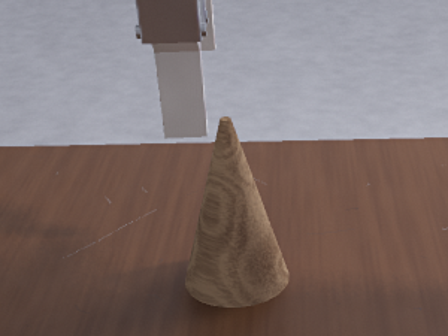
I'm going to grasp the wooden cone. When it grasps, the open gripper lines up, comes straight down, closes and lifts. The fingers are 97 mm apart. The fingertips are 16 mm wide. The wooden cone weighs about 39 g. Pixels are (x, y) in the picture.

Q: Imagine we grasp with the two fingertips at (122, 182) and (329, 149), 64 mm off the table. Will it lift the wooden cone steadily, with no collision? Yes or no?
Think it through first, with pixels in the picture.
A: Way in: clear.
The fingers overlap it by 21 mm from their tips.
Width at the pads: 15 mm
Once gripped, the pads press on it about 15° from head-on.
Weight: about 39 g
Center of mass: (234, 237), 2 mm horizontally from the middle of where it's gripped
The pads can hold that.
Answer: Yes
